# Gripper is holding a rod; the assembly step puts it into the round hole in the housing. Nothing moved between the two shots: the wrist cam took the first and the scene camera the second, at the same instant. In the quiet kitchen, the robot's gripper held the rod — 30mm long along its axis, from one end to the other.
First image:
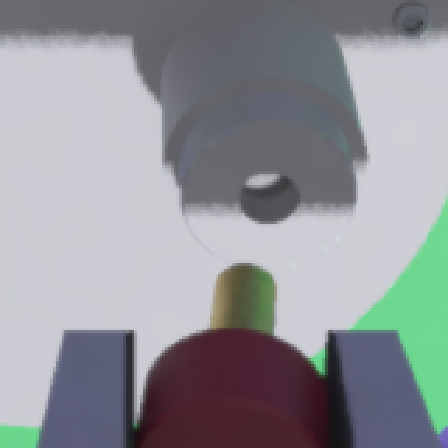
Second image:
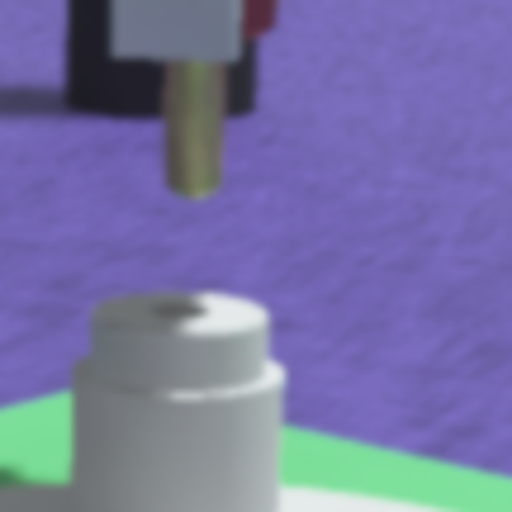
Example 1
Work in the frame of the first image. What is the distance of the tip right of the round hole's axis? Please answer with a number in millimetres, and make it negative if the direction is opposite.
-3
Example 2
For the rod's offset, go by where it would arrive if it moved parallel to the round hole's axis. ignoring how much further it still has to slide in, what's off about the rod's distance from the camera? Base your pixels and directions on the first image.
it's too far
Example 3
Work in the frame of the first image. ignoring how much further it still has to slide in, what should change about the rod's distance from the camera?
make it closer
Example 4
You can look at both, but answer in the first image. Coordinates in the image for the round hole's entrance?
(268, 199)
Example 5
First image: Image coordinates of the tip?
(246, 282)
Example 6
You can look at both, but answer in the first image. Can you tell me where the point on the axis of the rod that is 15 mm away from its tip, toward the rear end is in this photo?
(238, 372)
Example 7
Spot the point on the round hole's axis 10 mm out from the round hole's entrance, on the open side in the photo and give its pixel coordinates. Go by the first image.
(275, 248)
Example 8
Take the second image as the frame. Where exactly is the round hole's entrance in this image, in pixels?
(179, 311)
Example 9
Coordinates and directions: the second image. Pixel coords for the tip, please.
(193, 192)
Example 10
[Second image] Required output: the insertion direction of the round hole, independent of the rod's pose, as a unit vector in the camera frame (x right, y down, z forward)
[-0.04, 0.96, 0.27]
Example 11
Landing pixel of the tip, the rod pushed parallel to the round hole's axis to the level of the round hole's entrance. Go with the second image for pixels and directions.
(189, 318)
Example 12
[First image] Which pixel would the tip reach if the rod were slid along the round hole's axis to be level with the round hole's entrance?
(239, 210)
